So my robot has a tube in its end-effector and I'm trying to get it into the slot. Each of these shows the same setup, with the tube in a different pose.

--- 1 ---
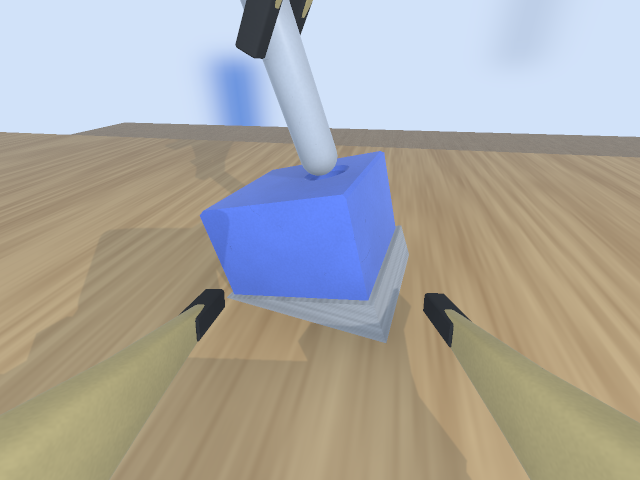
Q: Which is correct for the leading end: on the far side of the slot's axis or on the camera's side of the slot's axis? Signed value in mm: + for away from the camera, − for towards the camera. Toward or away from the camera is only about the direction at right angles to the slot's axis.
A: -3
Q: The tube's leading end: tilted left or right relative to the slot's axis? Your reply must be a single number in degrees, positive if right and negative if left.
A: 5
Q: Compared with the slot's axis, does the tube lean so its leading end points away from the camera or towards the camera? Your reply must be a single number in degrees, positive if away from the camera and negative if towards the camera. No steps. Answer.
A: 2
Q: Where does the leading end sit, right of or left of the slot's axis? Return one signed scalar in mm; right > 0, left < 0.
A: -1
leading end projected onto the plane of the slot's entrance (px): [324, 174]
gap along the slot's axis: 0 mm

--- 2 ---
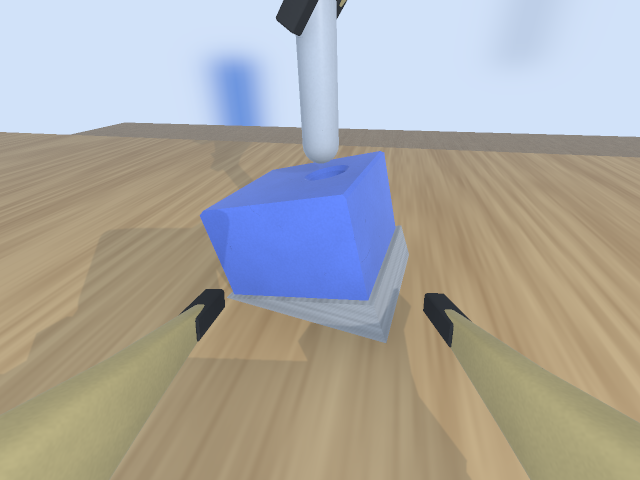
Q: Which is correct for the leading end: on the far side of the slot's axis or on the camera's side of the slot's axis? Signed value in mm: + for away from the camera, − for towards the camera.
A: 3
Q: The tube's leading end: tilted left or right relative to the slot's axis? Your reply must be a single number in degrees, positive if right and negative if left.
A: -11
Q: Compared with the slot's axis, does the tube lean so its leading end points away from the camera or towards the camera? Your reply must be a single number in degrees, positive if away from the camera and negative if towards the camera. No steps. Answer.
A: -1
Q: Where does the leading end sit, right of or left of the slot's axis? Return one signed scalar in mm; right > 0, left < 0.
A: -1
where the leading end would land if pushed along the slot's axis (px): [323, 171]
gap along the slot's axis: 4 mm

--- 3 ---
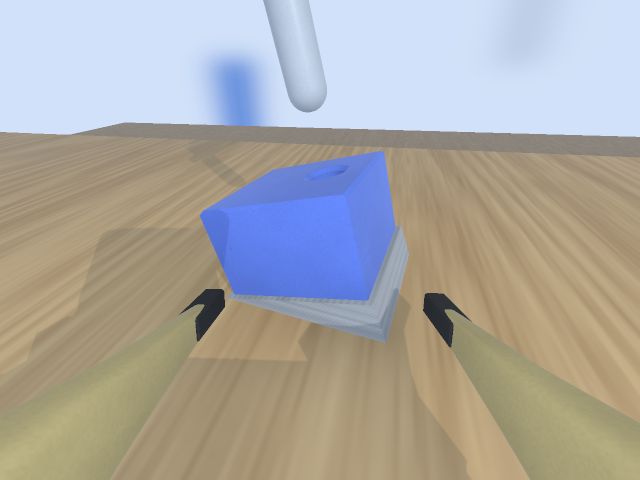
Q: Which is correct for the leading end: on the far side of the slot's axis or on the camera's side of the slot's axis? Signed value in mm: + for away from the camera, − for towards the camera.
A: 0
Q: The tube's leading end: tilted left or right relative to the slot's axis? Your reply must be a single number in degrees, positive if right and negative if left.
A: 0
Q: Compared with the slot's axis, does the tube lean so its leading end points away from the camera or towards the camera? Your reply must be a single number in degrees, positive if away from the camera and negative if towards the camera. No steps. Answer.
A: 0
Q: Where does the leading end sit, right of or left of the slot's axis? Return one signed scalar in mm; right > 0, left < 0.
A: 0
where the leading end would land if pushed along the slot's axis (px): [326, 172]
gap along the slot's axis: 23 mm

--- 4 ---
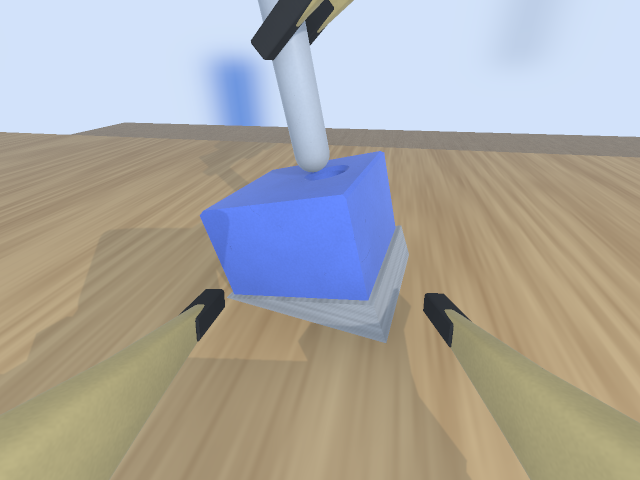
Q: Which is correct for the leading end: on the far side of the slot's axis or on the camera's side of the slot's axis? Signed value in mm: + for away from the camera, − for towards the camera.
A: 6
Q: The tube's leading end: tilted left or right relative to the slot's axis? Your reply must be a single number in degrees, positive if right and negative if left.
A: -2
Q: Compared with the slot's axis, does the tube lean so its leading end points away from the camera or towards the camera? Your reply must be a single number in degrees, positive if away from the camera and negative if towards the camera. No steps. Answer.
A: 1
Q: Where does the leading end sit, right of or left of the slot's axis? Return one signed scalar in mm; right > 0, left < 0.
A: -4
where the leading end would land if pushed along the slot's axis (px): [315, 172]
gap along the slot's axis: 0 mm

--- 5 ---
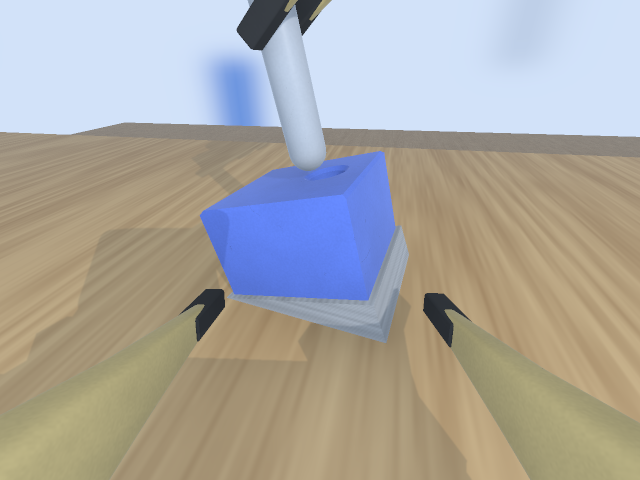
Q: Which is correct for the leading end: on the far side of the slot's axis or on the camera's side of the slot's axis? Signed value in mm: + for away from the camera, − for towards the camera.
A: -2
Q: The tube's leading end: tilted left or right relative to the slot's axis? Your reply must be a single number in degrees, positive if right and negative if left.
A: -1
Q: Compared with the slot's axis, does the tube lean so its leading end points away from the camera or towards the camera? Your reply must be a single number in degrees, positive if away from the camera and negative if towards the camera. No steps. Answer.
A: 0
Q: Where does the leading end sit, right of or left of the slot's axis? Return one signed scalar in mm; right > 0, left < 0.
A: -5
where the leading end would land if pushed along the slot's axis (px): [313, 176]
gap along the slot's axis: 3 mm

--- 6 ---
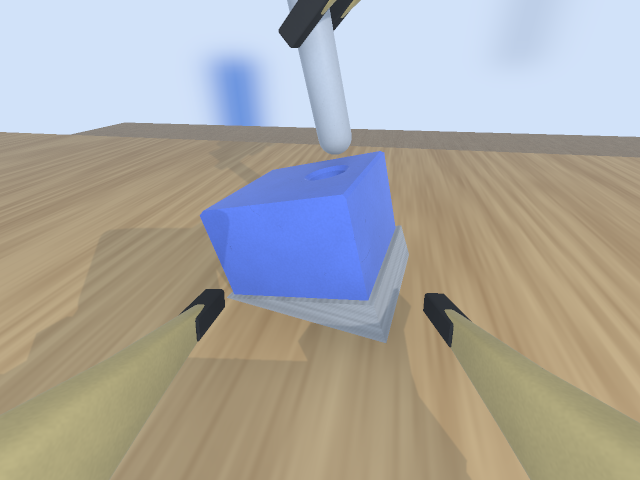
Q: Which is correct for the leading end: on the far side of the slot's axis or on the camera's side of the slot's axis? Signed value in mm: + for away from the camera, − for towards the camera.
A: 16
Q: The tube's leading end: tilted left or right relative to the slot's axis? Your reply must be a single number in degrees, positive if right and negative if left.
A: -1
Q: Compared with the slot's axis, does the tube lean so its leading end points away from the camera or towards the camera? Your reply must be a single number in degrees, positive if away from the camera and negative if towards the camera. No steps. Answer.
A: 3
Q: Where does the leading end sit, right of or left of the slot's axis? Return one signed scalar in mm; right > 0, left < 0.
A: 7
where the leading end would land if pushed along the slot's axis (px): [339, 161]
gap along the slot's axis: 3 mm

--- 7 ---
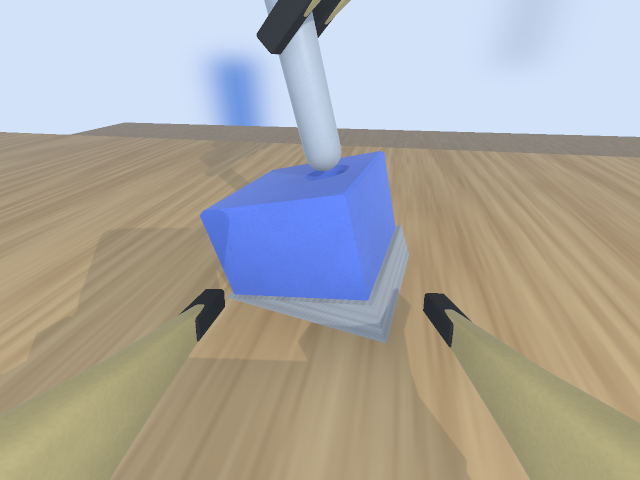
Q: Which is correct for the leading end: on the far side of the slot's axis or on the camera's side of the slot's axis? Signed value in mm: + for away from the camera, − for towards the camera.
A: 0
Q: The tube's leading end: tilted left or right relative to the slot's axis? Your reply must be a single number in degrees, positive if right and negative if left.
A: 0
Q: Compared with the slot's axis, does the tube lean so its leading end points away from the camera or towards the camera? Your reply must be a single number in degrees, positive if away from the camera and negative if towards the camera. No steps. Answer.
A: 0
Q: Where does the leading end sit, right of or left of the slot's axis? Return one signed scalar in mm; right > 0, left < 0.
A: 0
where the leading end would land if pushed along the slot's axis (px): [327, 172]
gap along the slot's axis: 1 mm

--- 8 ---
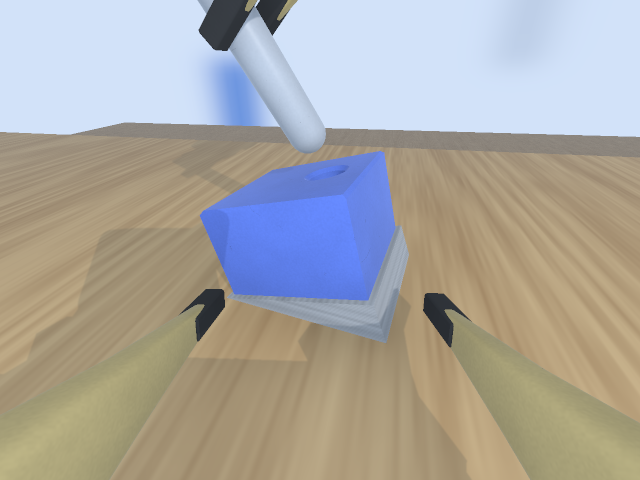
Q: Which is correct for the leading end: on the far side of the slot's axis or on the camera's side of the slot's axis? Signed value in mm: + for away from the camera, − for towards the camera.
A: 1
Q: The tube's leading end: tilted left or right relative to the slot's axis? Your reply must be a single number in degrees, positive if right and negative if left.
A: 18
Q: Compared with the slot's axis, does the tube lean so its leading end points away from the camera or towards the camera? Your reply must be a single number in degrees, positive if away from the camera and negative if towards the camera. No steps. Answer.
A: 5
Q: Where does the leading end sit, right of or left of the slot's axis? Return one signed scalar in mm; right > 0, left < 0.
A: -2
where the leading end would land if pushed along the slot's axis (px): [322, 172]
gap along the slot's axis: 9 mm
